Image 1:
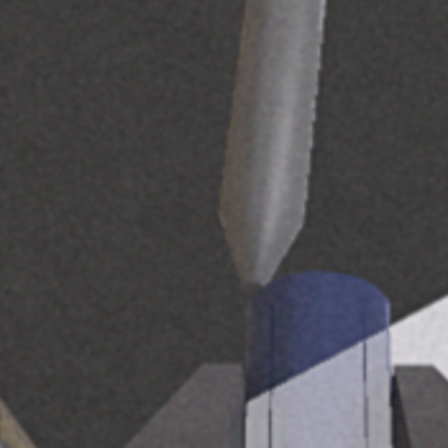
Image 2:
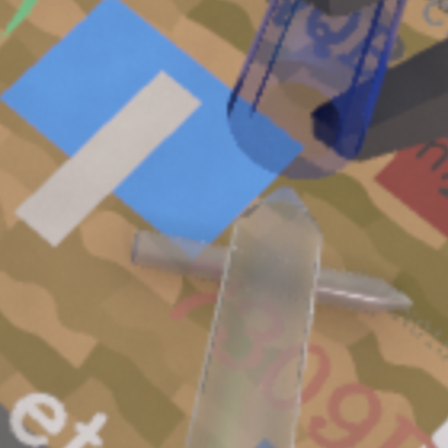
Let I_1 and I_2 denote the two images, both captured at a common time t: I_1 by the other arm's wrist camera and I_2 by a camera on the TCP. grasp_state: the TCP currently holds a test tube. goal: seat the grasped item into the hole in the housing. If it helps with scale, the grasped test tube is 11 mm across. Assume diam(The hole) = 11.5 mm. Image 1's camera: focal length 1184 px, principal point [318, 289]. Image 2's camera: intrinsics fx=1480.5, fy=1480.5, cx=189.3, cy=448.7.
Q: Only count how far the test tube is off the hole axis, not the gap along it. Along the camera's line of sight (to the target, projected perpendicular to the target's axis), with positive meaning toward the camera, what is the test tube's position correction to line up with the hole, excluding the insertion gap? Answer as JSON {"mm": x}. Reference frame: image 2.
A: {"mm": 8}
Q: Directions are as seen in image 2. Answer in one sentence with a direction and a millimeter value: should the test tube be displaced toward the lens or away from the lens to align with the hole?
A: It should be displaced 8 mm toward the lens.
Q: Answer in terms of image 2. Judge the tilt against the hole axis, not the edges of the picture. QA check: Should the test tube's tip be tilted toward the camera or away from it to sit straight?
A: The tip should be tilted 7° toward the camera.
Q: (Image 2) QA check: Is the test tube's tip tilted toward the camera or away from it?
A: The tip is tilted 7° away from the camera.
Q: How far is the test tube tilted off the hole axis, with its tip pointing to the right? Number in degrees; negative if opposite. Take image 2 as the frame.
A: -5
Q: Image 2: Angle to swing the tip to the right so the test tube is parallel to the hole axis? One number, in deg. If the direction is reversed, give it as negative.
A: +5
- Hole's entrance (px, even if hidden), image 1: [318, 309]
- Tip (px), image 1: [253, 286]
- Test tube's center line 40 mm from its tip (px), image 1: [282, 26]
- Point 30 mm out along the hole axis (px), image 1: [318, 120]
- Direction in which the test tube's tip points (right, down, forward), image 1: [-0.08, 0.91, -0.40]
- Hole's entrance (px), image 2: [295, 122]
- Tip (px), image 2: [285, 196]
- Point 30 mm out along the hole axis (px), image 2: [238, 277]
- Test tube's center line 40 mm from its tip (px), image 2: [248, 398]
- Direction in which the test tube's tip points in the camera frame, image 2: [0.15, -0.67, 0.73]
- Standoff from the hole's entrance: 4 mm
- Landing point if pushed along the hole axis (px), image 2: [292, 176]
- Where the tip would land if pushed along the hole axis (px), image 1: [252, 315]
